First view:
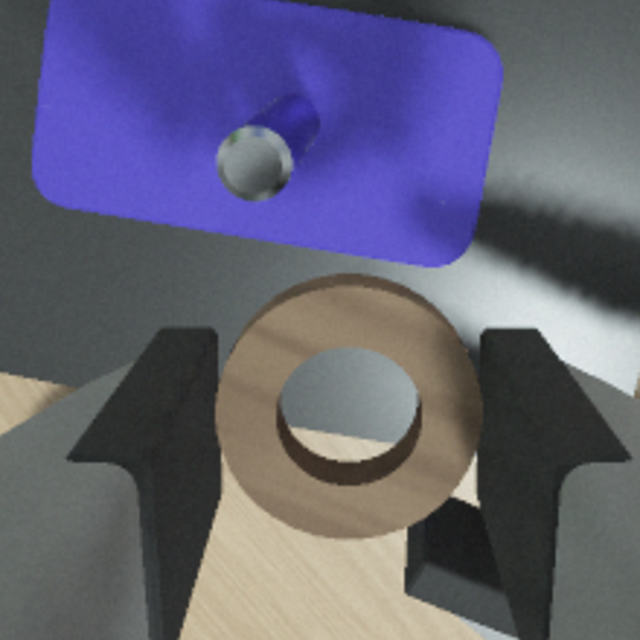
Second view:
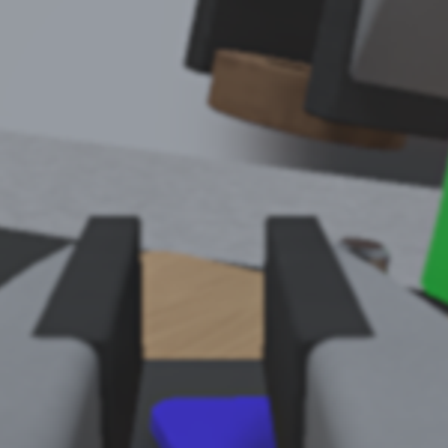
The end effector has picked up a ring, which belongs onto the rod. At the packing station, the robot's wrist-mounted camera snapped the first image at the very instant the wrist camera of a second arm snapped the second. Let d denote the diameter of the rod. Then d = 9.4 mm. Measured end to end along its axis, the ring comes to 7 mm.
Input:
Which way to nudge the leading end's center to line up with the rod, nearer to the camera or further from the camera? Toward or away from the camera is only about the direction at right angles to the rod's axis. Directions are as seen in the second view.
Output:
further

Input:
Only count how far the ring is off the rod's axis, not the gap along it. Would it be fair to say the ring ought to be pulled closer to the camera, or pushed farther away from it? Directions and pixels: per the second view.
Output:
pushed

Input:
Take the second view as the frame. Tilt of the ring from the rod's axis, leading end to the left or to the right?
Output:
left

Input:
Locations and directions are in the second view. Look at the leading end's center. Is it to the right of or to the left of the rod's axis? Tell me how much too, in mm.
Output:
left, 10.5 mm

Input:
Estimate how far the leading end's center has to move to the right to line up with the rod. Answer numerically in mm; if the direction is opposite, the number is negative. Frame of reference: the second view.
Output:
10.5
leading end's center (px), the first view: (349, 397)
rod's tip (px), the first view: (252, 165)
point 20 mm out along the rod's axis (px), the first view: (225, 196)
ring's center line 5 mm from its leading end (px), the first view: (349, 411)
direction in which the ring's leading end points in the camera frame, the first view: [0.00, -0.17, 0.99]
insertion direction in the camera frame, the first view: [0.05, -0.24, 0.97]
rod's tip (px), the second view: (362, 243)
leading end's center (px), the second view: (305, 125)
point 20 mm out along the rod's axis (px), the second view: (380, 118)
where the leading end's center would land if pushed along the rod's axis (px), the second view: (286, 269)
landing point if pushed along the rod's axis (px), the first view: (357, 339)
